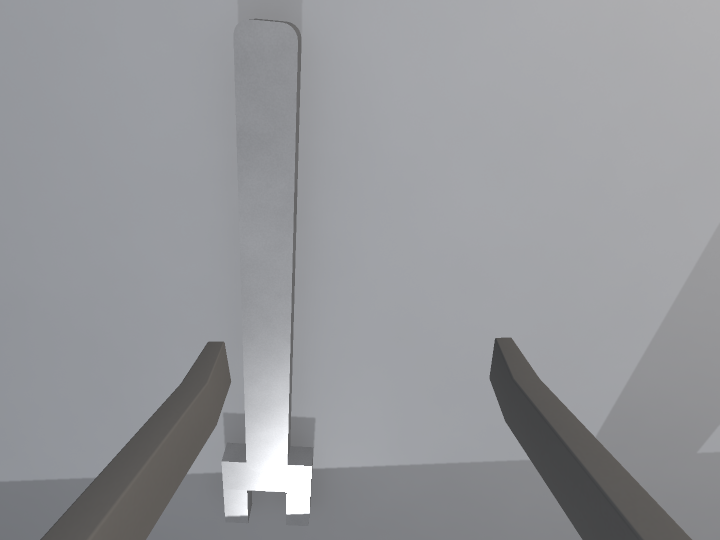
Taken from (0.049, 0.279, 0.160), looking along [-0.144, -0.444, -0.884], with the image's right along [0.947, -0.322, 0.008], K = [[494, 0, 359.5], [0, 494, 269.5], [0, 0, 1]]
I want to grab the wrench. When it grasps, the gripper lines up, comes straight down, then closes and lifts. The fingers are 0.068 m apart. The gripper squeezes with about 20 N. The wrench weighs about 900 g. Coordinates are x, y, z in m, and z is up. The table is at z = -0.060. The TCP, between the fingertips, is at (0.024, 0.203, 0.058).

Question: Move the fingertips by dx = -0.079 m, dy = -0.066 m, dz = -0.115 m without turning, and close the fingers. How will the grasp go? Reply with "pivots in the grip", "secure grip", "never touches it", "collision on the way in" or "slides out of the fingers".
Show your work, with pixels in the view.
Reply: Open fingertips: (198, 358) and (323, 356)
Their height above the table: 0.003 m
Way in: clear.
The fingers overlap it by 0.011 m from their tips.
Width at the pads: 0.025 m
Once gripped, the pads press on it about 5° from head-on.
Weight: about 900 g
Center of mass: (268, 353), 0.006 m horizontally from the middle of where it's gripped
The pads can hold that.
Answer: secure grip

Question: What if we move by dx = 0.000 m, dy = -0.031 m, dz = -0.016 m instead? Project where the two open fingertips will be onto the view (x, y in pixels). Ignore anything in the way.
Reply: (283, 405) and (499, 402)

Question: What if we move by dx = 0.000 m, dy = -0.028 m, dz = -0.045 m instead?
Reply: (290, 341) and (477, 339)

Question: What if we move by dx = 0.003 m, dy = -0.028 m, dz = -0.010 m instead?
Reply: (286, 410) and (512, 406)

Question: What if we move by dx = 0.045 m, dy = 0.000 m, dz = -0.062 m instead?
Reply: (382, 218) and (573, 216)

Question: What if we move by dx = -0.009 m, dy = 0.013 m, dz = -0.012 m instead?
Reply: (187, 306) and (438, 303)

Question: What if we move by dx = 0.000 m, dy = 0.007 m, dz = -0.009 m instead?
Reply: (223, 319) and (478, 316)

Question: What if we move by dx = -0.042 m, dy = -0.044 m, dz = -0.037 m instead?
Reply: (200, 418) and (381, 416)
